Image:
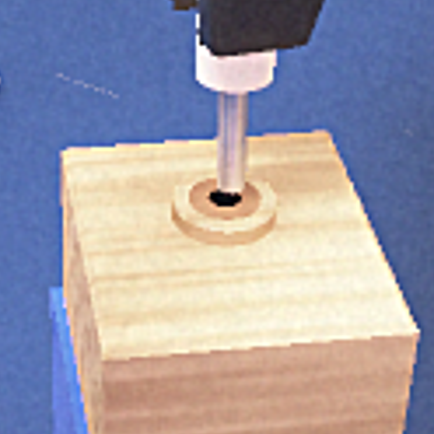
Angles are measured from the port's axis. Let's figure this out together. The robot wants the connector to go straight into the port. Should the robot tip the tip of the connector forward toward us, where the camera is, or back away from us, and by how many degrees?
Back away from us, 4 degrees.
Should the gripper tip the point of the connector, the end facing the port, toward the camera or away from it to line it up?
Away from it
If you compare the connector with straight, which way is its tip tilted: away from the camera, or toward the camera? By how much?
Toward the camera, 4 degrees
